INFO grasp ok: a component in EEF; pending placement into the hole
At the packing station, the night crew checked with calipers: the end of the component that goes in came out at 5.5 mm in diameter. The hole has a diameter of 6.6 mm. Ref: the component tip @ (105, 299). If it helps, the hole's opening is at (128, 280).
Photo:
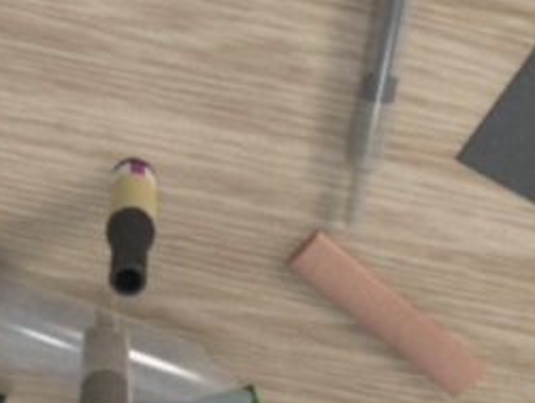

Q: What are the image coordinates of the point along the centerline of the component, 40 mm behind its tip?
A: (105, 388)
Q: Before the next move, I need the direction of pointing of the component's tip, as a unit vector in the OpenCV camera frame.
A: [-0.07, -0.48, 0.87]
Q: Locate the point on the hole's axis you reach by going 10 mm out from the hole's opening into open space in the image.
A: (127, 300)
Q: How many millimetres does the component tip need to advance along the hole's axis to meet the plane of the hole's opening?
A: 1.4 mm
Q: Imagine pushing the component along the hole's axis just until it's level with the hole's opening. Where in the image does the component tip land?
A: (105, 296)
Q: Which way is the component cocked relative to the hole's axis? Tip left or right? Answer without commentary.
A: Left
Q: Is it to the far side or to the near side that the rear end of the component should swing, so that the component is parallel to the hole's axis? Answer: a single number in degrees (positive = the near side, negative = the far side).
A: -2
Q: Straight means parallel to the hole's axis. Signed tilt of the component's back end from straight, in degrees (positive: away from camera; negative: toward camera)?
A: -2°
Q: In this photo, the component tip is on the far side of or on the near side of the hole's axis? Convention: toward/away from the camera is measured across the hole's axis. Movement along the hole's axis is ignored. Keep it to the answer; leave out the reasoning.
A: Far side
